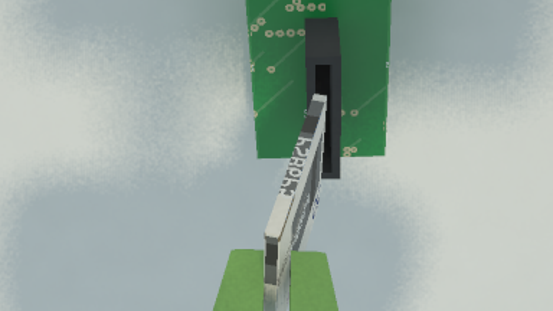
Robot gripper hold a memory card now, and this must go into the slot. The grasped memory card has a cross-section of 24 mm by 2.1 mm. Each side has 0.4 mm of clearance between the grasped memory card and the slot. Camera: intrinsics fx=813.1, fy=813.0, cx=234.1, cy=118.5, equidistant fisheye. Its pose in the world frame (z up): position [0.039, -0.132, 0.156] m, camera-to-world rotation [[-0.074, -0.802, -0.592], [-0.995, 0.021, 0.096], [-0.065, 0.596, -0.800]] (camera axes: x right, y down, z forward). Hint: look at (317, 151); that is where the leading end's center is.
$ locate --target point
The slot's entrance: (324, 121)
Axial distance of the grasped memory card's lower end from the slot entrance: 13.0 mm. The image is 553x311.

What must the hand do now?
Swing the memory card's tail end 12 degrees to the right, pivoting on its leading end. Twist it 4 degrees anticlockwise, as seen from its tail end. Move the memory card 1.4 mm to the right and 3.4 mm away from the viewer. Then guide it straight in.

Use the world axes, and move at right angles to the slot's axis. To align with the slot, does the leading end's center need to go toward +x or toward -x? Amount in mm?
3.4 mm -x

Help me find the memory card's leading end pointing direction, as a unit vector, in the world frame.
[0.01, -0.22, -0.98]

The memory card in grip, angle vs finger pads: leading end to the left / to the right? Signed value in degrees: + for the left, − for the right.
-12

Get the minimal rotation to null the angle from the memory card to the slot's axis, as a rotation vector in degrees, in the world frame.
[12, 1, 0]

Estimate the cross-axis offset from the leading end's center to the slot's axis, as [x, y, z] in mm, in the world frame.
[-3.4, -1.5, 0.0]
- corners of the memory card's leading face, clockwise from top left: (314, 93), (327, 95), (319, 203), (307, 201)
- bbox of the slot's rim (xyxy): [315, 64, 331, 172]
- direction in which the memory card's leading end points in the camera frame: [0.28, -0.59, 0.76]
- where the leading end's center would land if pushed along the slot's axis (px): (315, 106)
